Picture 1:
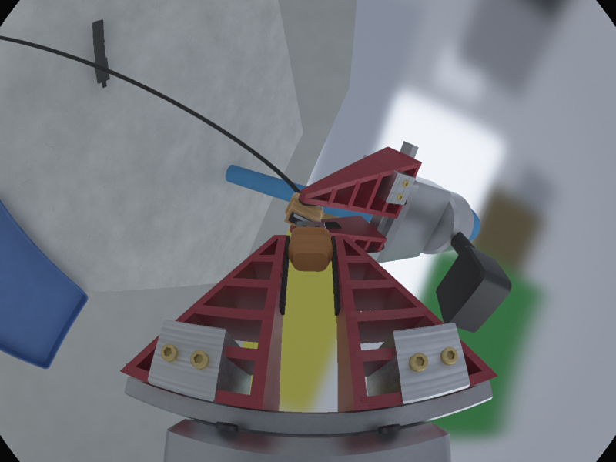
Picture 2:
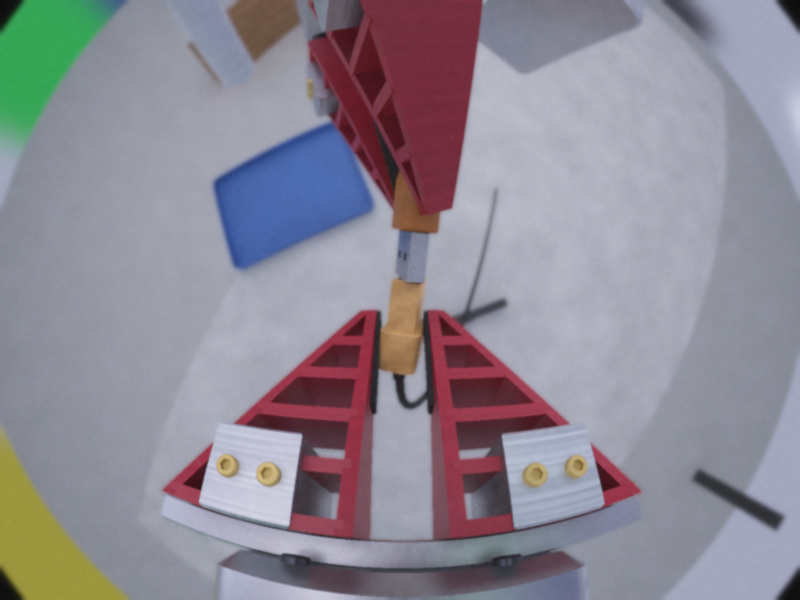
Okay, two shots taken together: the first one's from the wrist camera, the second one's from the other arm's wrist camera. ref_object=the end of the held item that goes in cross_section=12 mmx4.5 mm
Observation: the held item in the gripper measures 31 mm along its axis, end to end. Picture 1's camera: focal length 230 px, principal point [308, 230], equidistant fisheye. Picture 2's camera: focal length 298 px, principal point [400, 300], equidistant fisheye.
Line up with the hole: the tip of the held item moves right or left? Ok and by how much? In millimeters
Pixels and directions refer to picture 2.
1 mm right
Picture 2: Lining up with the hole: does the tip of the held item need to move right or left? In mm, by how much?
1 mm right
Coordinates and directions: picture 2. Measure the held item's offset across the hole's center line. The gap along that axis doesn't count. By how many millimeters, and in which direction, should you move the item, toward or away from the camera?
4 mm away from the camera
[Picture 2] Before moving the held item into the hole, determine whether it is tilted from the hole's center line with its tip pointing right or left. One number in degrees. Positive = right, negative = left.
0
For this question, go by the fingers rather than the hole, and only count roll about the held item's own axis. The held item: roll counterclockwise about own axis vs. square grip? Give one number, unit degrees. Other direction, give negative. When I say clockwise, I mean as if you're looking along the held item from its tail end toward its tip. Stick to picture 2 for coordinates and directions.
-1
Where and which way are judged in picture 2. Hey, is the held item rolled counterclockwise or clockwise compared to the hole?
counterclockwise
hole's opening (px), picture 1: [302, 222]
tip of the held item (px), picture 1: [310, 226]
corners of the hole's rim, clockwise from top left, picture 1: [292, 211], [317, 223], [312, 232], [287, 220]
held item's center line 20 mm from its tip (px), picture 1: [310, 246]
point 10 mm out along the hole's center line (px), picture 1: [300, 230]
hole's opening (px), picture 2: [410, 277]
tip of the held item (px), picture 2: [408, 278]
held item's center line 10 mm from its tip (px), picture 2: [412, 239]
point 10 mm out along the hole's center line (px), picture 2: [414, 240]
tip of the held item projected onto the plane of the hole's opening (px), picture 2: [408, 279]
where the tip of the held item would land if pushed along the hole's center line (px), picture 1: [310, 225]
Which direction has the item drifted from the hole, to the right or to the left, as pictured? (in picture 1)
It has drifted to the right.
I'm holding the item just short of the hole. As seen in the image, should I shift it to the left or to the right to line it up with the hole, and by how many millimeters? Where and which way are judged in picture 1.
To the left, 4 mm
